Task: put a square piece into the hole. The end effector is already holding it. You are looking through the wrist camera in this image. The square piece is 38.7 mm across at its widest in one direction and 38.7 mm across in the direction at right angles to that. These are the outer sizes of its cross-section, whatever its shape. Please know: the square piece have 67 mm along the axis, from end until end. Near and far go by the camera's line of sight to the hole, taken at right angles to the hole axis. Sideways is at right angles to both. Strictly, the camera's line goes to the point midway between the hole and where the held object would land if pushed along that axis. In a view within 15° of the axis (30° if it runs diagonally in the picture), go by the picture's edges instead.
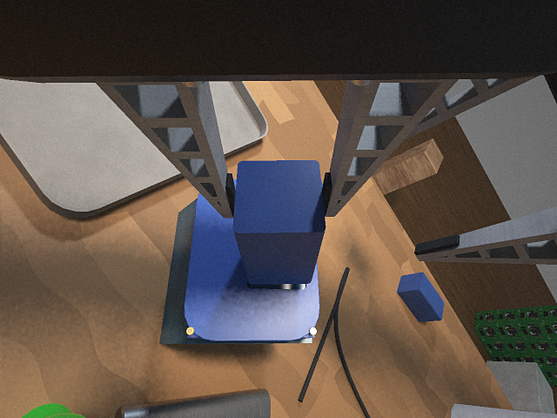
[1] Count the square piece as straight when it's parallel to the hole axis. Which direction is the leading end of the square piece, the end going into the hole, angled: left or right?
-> right

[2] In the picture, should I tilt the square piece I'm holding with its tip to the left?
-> Yes

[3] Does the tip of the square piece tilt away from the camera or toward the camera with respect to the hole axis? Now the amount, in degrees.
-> toward, 3°

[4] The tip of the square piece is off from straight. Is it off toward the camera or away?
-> toward
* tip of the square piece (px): (279, 254)
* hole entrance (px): (276, 259)
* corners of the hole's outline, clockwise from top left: (248, 230), (304, 233), (306, 289), (246, 288)
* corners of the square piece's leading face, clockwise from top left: (250, 227), (308, 227), (312, 283), (247, 284)
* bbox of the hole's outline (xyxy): [246, 230, 306, 289]
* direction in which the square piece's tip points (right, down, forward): [0.00, 0.51, 0.86]
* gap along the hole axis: 12.5 mm
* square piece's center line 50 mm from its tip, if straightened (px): (293, 225)
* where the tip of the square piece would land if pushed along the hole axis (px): (277, 259)
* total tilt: 11°
